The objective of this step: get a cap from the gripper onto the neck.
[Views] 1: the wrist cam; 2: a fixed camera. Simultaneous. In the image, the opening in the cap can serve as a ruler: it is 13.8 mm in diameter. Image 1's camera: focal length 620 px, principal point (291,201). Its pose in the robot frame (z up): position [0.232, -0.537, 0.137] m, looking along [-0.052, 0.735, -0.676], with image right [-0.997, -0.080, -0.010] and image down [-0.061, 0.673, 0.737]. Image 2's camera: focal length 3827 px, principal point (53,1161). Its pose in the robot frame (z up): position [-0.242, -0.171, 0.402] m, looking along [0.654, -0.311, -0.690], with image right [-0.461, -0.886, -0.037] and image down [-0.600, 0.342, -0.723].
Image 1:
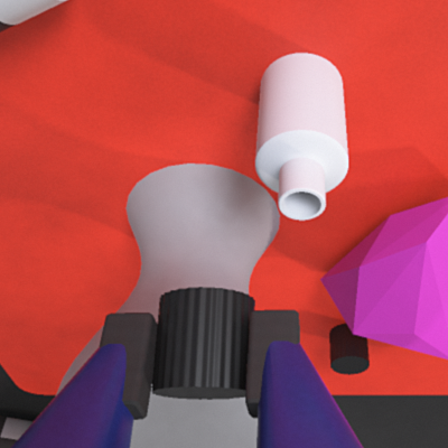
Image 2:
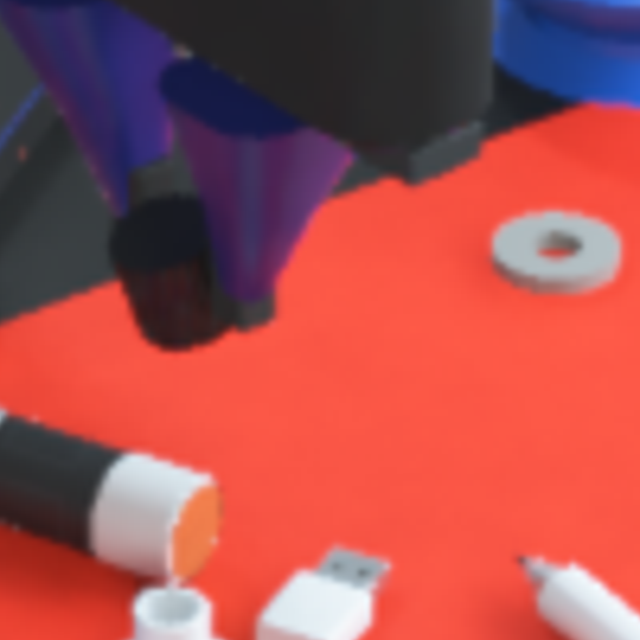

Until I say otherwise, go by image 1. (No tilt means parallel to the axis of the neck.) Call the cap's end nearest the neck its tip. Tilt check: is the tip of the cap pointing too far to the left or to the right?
left

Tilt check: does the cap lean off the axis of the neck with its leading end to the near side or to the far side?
Near side

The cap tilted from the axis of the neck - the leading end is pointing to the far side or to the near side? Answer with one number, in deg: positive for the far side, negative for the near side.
-18

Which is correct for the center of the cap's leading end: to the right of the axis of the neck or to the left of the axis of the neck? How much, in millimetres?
Left, 20 mm

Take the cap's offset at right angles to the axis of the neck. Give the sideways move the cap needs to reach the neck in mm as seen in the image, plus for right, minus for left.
+20 mm

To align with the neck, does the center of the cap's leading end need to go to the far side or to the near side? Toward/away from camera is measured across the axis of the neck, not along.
Far side

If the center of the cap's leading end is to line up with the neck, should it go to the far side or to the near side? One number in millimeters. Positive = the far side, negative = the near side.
16

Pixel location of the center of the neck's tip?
(301,205)

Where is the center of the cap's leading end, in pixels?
(207,300)

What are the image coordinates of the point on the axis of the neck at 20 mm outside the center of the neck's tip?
(302,267)

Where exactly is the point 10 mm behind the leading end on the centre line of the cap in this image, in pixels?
(205,352)

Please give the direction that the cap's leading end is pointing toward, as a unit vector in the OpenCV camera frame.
[0.00, -0.91, 0.41]

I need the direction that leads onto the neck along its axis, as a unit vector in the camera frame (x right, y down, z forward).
[0.01, -0.74, 0.68]

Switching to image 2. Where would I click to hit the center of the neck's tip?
(170,607)

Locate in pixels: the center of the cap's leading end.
(191,312)

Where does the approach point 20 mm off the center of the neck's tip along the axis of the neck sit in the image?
(168,506)

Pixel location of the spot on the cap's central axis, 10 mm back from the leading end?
(174,267)

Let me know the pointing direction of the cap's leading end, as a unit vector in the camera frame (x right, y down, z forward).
[0.29, 0.56, 0.78]

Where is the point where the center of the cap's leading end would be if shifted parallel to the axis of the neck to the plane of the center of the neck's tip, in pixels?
(194,521)

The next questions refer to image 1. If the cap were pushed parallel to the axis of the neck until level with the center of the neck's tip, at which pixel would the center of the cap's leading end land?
(224,156)

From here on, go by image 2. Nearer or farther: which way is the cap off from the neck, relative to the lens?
Farther

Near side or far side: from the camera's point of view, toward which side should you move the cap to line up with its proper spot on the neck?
Near side
